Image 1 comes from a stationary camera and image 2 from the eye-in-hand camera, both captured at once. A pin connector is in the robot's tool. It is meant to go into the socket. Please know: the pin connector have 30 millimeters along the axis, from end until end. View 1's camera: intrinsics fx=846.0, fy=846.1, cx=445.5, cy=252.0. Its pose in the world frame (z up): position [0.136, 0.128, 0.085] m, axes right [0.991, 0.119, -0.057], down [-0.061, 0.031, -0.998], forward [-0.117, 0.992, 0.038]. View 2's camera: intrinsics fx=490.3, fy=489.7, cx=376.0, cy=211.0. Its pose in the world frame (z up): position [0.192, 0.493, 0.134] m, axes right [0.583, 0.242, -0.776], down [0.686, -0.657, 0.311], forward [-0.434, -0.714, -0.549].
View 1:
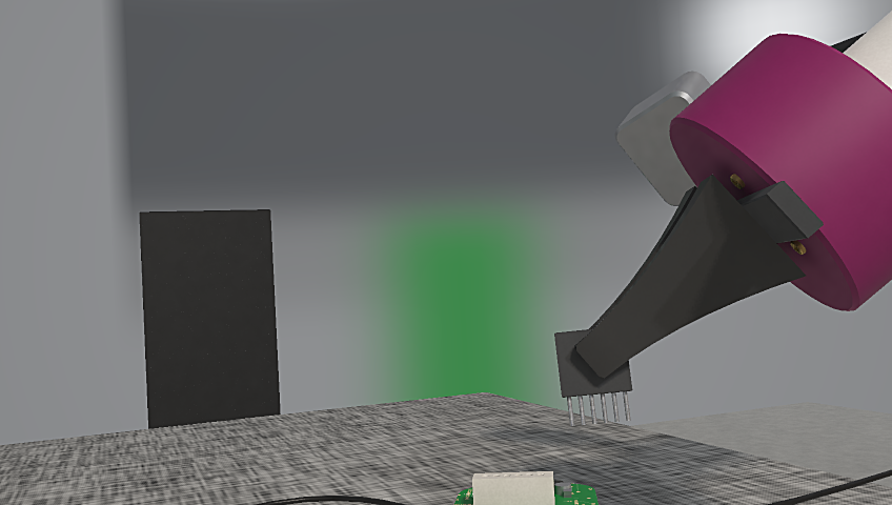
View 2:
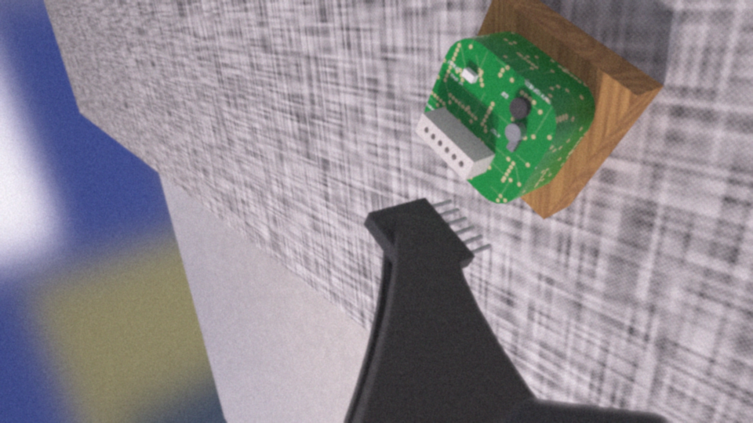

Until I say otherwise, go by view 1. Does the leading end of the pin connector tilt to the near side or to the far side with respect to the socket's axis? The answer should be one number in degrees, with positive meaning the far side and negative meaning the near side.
-5

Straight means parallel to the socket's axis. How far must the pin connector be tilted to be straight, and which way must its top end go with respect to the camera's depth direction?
5 degrees, top end toward the camera
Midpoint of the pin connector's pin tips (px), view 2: (469, 223)
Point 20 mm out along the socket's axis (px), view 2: (396, 162)

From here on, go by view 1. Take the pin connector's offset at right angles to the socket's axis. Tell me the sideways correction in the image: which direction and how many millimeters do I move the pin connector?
Left, 28.3 mm

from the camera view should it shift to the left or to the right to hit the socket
to the left
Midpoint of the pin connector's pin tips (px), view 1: (600, 423)
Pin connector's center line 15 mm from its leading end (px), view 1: (594, 375)
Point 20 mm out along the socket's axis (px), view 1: (509, 411)
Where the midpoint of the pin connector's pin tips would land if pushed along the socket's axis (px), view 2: (503, 206)
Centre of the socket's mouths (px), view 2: (443, 146)
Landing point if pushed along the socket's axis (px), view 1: (603, 472)
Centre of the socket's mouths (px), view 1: (512, 475)

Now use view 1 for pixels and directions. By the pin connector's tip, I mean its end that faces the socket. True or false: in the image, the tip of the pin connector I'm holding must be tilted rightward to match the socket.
False

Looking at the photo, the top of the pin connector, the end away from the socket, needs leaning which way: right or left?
right
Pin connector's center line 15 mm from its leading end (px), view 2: (431, 236)

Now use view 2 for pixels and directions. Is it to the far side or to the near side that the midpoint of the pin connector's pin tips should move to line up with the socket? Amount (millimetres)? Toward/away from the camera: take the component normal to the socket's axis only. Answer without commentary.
14.4 mm to the far side

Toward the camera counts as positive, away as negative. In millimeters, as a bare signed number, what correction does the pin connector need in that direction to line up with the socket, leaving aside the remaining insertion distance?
-14.4

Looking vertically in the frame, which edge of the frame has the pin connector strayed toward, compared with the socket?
The bottom edge

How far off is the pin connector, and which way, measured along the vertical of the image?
24.4 mm toward the bottom
